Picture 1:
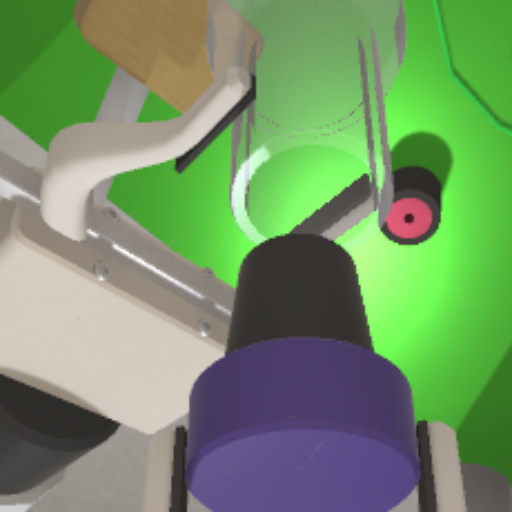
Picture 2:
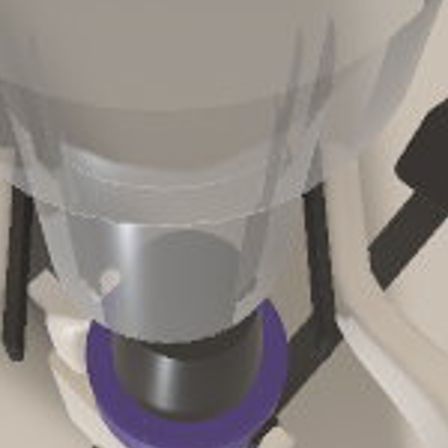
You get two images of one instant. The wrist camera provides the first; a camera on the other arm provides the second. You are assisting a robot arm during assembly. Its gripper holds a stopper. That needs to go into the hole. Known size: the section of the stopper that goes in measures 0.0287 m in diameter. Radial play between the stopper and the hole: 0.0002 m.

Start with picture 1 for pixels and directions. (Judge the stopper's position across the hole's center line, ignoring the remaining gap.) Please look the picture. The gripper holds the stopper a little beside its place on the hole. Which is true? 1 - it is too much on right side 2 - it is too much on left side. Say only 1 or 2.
2
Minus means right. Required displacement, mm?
-3.3 mm
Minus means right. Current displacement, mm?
3.3 mm
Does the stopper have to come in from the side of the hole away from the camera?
No
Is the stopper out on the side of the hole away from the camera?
No
